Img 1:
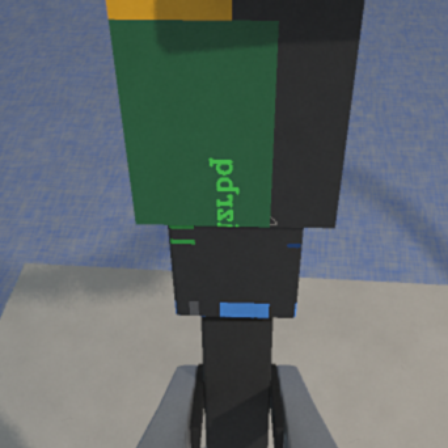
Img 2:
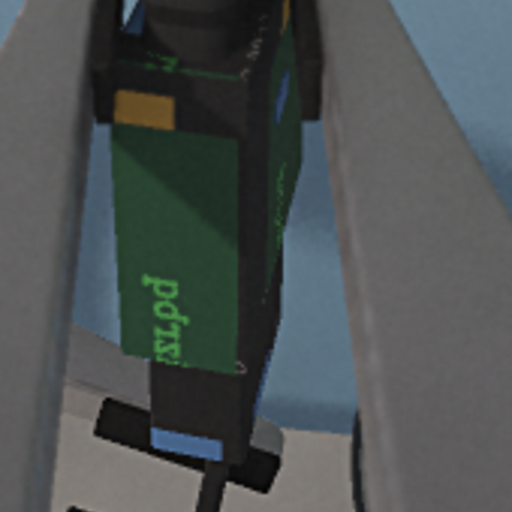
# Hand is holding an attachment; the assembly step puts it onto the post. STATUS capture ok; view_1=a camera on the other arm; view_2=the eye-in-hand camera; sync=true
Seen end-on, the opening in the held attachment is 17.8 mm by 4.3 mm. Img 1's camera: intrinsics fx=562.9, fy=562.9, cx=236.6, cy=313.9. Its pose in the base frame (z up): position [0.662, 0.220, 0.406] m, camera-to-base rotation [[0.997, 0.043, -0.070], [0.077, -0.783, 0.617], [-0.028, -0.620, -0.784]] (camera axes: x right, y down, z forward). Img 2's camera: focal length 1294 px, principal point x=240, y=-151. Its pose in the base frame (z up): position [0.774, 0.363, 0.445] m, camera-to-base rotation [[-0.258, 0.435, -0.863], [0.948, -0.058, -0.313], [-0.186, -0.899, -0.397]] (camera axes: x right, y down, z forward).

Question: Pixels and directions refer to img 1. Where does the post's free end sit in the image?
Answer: x=237, y=317
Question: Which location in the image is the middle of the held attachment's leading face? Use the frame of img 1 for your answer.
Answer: x=236, y=299
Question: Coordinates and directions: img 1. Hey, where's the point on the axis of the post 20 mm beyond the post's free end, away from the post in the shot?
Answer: x=237, y=238
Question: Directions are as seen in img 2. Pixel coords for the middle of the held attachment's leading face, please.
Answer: x=220, y=377
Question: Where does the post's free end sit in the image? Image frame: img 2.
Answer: x=229, y=411
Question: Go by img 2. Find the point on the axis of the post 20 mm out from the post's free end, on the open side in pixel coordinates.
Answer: x=251, y=312
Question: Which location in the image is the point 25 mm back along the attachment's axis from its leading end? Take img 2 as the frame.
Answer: x=219, y=241
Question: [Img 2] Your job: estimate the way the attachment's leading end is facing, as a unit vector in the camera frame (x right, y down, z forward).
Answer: [0.00, 0.89, 0.46]
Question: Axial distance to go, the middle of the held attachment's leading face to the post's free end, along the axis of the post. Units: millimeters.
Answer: 6 mm
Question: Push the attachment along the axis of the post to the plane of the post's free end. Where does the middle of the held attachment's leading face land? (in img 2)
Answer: x=213, y=407
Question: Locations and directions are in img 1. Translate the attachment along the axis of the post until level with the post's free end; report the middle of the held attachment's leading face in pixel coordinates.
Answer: x=236, y=323
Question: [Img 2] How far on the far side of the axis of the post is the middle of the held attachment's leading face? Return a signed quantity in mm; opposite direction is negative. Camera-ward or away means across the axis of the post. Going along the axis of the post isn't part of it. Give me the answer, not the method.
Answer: 0
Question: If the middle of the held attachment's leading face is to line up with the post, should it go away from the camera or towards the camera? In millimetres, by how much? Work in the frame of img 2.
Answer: 0 mm
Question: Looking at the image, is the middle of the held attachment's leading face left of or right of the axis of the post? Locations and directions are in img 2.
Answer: left
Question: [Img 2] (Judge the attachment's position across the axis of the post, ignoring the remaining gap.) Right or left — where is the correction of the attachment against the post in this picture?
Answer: Right
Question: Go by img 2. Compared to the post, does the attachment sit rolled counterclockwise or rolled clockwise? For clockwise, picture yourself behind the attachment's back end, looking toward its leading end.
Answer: clockwise
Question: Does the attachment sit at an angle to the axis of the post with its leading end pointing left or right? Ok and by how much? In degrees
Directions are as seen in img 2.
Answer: 8 degrees right
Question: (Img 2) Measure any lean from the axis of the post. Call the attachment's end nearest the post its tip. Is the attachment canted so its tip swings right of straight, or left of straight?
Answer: Right
